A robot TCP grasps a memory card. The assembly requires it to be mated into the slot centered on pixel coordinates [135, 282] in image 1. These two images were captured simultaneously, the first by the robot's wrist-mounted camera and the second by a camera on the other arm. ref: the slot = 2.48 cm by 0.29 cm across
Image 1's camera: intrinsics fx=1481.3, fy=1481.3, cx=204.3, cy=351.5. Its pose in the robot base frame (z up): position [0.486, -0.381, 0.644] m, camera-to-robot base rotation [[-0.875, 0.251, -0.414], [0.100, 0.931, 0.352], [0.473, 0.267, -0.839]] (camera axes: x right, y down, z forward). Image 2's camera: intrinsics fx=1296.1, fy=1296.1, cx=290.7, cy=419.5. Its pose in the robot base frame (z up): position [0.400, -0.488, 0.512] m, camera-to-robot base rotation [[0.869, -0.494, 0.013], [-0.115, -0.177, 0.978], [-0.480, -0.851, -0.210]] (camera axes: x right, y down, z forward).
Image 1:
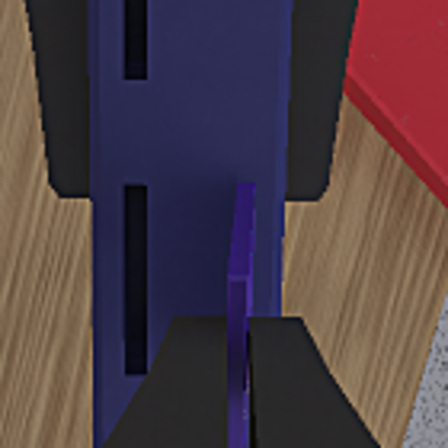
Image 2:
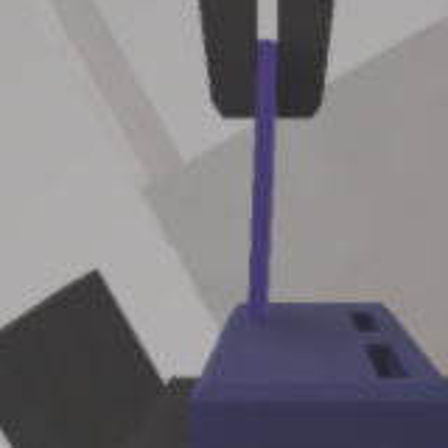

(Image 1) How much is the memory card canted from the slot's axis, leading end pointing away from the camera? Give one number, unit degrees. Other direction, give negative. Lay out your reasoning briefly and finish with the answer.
If it were straight, the memory card would be seen about 18° from end-on
It's seen about 21° from end-on
Its tail end leans 21 - 18 = 3° away from the camera, so its leading end points towards the camera
Answer: -3
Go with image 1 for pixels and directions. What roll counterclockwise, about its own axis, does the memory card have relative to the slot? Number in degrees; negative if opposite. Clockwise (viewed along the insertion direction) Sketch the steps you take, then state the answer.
Across its leading end, its midline runs from [235, 275] to [252, 276]
Matched to the slot, that would run from [235, 275] to [252, 276]
So it's rolled about 0°
Answer: 0
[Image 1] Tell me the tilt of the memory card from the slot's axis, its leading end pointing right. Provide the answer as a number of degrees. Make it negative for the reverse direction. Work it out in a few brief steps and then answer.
Leading end at [244, 275]
30 mm back along its center line: [236, 378]
If it were straight, that would be at [248, 364]
The difference has a component of 11.8 px left
At about 9.64 px/mm, that's 11.8 / 9.64 = 1.2 mm
Its tail end leans asin(1.2 / 30) = 2° that way, so its leading end points right
Answer: 2
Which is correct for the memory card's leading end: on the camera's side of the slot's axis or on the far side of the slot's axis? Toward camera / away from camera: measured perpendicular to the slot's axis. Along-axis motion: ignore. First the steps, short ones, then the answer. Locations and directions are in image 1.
Image 1: leading end at [244, 275], slot at [135, 282]
Image 2: leading end at [258, 315], slot at [363, 320]
Let g be the gap along the axis, d the offset away from image 1's camera, and s the offset to the right in image 1
s ≈ 13.3 mm
In image 1 it looks -3.1 mm out along the axis: 0.32 g + 0.94 d - 0.11 s = -3.1
In image 2 it looks 0.6 mm out along the axis: 0.99 g + 0.1 d = 0.6
Solving: g = 0.8 mm, d = -2.0 mm
Answer: camera's side
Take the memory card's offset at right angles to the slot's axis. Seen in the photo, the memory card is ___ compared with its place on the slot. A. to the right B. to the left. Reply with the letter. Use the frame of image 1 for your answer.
A
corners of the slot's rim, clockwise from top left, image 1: [123, 184], [147, 184], [146, 376], [124, 375]
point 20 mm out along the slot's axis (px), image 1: [125, 338]
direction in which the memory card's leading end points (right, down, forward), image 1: [0.05, -0.40, 0.91]
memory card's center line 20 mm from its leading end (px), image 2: [265, 154]
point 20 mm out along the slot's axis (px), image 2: [365, 160]
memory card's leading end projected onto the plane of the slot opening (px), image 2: [258, 321]
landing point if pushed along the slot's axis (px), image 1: [244, 273]
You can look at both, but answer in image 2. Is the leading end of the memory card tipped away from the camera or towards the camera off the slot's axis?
towards
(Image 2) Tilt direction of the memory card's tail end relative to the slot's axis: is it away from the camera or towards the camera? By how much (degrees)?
3 degrees away
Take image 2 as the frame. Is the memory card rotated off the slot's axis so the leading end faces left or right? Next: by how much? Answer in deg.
2 degrees left
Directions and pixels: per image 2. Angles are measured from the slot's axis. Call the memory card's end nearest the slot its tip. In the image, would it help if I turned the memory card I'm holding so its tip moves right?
Yes
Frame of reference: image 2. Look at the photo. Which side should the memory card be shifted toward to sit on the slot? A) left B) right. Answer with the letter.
B
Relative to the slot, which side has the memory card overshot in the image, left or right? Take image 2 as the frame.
Left
